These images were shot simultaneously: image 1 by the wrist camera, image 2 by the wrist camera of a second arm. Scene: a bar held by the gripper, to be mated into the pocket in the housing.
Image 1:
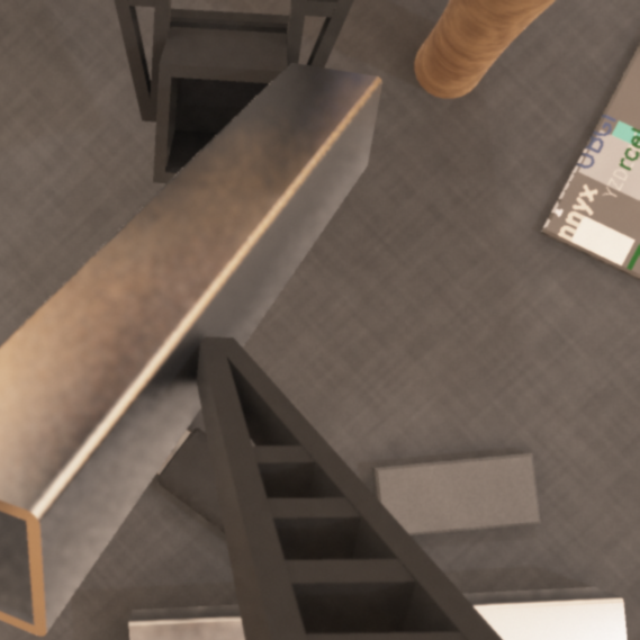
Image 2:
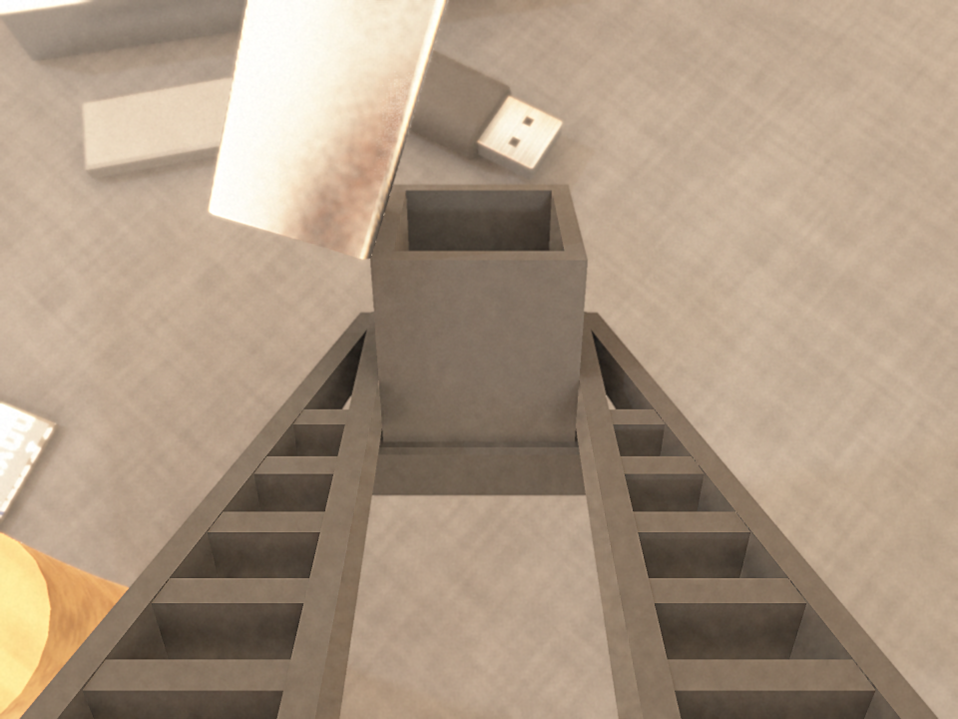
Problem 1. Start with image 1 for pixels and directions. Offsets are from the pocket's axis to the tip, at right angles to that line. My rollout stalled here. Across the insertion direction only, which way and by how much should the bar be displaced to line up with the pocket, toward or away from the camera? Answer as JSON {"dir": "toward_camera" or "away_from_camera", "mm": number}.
{"dir": "away_from_camera", "mm": 2.3}

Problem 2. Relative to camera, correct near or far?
Far

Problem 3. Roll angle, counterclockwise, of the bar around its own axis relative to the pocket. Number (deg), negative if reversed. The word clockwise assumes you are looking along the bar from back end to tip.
1

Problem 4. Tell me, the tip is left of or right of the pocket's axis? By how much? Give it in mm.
right, 17.5 mm

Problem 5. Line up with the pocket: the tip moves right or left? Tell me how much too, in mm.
left, 17.5 mm

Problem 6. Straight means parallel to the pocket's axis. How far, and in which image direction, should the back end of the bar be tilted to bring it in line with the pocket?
19° to the right

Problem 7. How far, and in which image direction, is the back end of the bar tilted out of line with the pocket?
19° to the left

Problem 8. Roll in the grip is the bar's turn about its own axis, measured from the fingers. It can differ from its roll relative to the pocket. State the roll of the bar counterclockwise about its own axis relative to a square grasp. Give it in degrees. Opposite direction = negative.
1
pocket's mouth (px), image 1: [217, 129]
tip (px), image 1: [327, 117]
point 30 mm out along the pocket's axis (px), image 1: [207, 208]
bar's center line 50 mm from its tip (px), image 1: [206, 260]
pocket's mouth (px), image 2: [479, 218]
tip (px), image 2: [302, 208]
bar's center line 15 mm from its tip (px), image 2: [341, 54]
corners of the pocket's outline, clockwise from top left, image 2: [406, 190], [551, 190], [564, 251], [393, 251]
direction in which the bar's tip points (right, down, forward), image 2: [-0.32, 0.82, 0.46]
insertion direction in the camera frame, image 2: [0.00, 0.85, 0.52]
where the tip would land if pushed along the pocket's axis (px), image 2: [305, 235]
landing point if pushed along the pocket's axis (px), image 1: [326, 110]

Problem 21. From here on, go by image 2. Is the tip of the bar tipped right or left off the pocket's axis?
left

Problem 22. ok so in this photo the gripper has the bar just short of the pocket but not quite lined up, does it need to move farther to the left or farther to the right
farther to the right

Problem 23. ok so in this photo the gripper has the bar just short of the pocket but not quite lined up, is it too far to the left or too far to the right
too far to the left
